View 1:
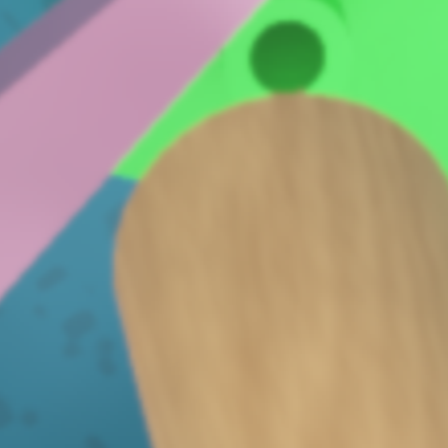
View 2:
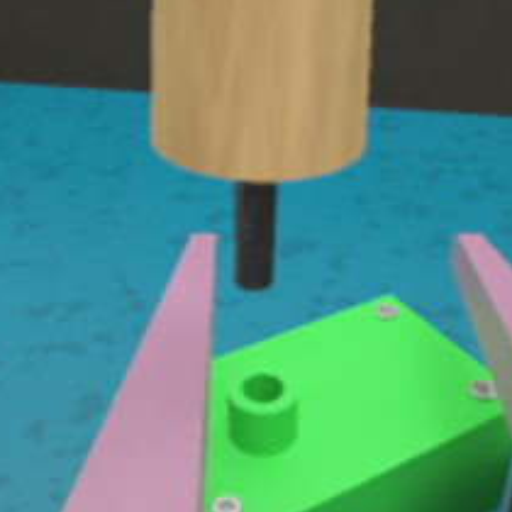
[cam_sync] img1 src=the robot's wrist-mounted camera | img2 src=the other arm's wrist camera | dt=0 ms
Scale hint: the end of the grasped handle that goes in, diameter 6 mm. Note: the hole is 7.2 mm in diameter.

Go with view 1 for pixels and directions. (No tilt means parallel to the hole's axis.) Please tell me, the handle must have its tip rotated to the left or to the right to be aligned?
To the right.
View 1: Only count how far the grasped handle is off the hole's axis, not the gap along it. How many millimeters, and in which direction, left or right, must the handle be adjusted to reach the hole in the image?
3.5 mm, right
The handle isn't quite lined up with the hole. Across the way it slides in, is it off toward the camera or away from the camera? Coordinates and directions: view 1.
away
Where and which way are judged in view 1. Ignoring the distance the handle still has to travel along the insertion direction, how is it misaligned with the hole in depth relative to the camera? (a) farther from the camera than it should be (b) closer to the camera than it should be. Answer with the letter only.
a
